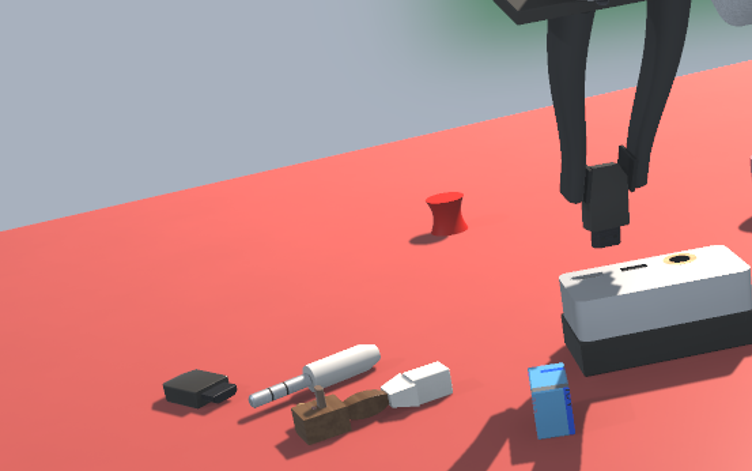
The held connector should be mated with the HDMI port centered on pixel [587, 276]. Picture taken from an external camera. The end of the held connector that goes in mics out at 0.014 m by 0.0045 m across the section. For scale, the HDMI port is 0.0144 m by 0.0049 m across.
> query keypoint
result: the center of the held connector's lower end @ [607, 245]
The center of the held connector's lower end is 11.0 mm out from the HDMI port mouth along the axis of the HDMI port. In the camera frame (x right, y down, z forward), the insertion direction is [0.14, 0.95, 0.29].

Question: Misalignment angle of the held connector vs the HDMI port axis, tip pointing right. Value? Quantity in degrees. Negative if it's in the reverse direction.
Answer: -3.7
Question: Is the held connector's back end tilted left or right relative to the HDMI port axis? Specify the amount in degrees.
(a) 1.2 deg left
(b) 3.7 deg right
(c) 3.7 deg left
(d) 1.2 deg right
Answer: b
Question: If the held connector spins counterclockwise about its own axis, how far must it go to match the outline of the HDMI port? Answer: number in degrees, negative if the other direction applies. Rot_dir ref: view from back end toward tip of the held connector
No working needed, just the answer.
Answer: -15.0
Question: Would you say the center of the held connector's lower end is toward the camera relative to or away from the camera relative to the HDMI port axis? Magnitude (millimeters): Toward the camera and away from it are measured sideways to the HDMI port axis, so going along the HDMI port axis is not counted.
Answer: 7.7 mm away
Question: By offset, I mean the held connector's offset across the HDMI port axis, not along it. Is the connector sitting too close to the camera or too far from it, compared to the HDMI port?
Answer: Too far
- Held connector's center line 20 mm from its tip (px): [605, 203]
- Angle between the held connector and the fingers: 21.5 deg
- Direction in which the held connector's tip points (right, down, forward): [0.07, 0.96, 0.28]
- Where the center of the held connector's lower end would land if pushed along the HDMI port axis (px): [610, 268]
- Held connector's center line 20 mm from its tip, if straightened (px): [602, 203]
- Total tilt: 3.8 deg
